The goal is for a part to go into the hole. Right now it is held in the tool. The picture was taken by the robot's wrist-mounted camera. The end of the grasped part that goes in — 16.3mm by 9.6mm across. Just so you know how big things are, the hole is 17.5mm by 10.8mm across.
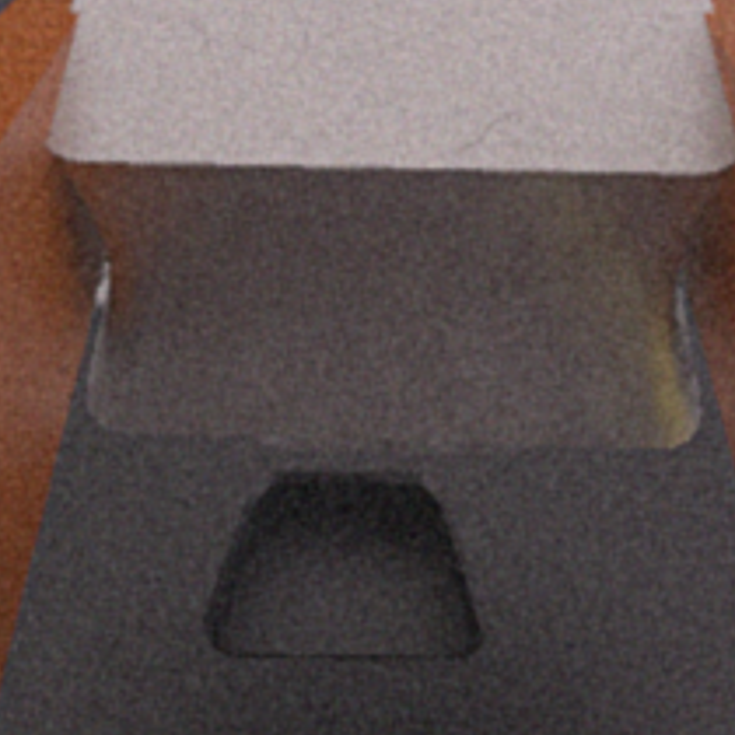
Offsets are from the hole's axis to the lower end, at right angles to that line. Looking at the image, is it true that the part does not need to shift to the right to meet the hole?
Yes

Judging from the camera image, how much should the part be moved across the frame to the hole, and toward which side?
3 mm toward the left

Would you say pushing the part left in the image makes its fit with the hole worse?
No

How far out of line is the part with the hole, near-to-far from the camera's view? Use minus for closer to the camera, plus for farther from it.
-1 mm

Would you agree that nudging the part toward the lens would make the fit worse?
Yes

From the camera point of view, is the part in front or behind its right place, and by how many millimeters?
In front, 1 mm
